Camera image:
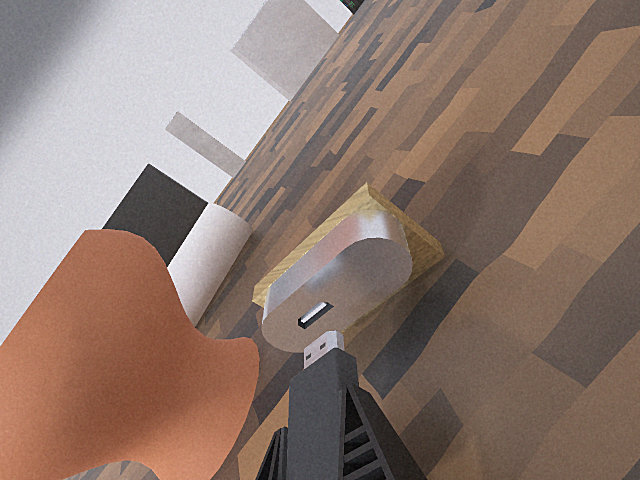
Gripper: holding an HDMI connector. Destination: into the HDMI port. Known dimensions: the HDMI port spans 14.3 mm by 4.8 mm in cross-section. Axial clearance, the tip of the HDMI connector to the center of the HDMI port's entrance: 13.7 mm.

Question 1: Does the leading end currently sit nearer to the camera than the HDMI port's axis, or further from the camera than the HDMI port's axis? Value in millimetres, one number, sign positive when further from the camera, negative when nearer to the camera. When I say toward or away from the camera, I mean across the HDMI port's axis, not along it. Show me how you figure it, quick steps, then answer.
Leading end at (320, 342), HDMI port at (313, 314)
Gap along the axis ≈ 13.7 mm
Pushed straight in, it lands at (320, 308)
Its miss has a component of 6.0 px nearer to the camera
Scale that way ≈ 2.21 px/mm
Offset = 6.0 / 2.21 = 2.7 mm
Final answer: -2.7
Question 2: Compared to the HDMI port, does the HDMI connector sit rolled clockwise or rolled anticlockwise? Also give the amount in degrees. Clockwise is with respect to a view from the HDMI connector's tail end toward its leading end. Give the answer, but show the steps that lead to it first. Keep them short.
Across its leading end, its midline runs from (315, 339) to (326, 346)
Matched to the HDMI port, that would run from (315, 339) to (326, 346)
So it's rolled about 0°
Final answer: 0 degrees
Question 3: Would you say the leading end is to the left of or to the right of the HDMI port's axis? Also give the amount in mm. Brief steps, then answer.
Leading end at (320, 342), HDMI port at (313, 314)
Gap along the axis ≈ 13.7 mm
Pushed straight in, it lands at (320, 308)
Its miss has a component of 7.3 px to the right
Scale that way ≈ 3.14 px/mm
Offset = 7.3 / 3.14 = 2.3 mm
Final answer: right, 2.3 mm
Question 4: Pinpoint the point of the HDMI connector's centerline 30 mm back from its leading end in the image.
(324, 443)
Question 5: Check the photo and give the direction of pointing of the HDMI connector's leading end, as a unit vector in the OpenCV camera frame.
[-0.03, -0.61, 0.79]
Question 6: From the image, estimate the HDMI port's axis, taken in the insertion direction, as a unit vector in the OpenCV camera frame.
[0.00, -0.60, 0.80]
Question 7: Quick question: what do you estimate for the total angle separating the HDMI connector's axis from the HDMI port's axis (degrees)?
2 degrees
